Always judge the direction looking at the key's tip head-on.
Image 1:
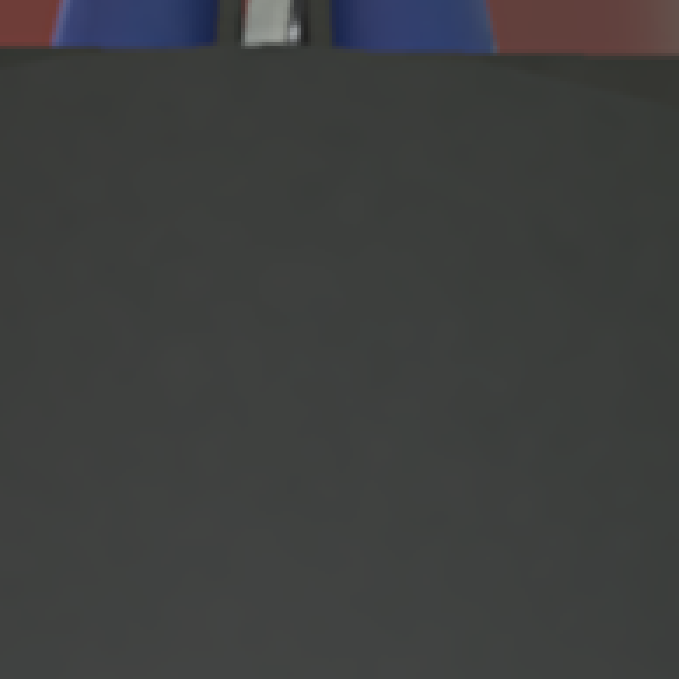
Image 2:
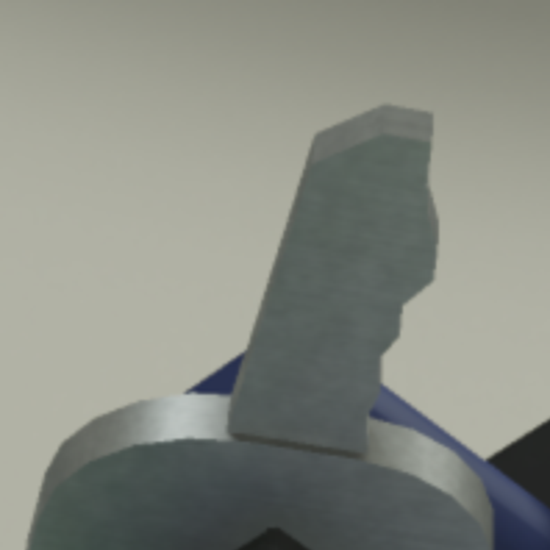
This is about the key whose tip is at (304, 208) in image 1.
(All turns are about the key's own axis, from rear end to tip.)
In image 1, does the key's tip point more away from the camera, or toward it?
Away

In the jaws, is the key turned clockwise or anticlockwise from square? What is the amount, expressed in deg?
6° anticlockwise

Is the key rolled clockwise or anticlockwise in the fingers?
Anticlockwise
